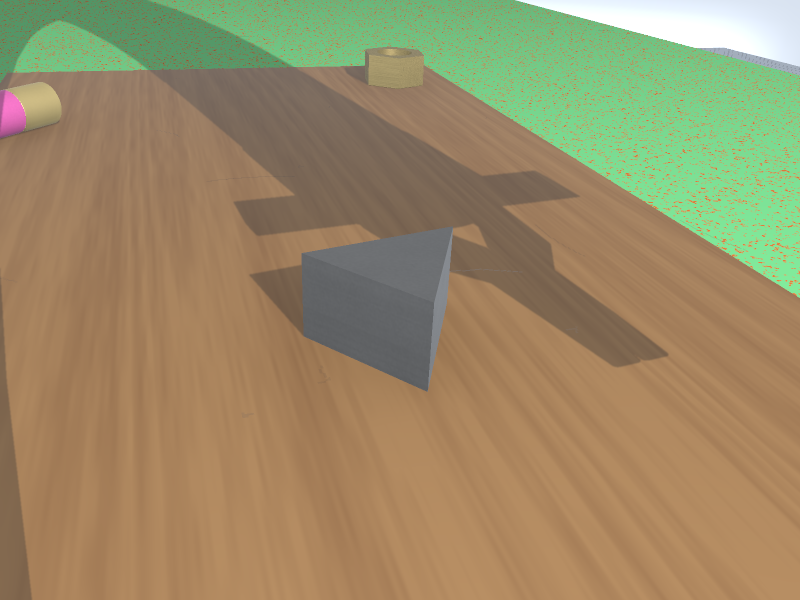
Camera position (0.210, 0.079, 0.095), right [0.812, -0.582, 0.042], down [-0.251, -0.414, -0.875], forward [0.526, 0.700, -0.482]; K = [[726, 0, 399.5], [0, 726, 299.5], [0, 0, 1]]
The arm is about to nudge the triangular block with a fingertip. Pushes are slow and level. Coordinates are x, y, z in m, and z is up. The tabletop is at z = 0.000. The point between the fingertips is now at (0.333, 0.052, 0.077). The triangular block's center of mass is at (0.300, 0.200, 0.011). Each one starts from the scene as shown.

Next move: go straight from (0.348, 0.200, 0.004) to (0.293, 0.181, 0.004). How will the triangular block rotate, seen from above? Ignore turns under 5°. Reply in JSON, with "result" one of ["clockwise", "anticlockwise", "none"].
{"result": "clockwise"}

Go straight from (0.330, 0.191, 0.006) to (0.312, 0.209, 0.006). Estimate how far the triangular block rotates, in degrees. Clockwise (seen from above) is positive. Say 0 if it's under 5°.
-41

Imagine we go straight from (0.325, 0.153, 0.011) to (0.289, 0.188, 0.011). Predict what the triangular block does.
It slides, and turns clockwise by about 50° (seen from above).

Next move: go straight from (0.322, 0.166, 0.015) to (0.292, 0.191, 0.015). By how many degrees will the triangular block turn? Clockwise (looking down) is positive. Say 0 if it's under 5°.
54

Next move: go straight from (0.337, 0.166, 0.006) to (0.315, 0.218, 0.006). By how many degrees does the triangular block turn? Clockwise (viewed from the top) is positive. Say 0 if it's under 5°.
-52
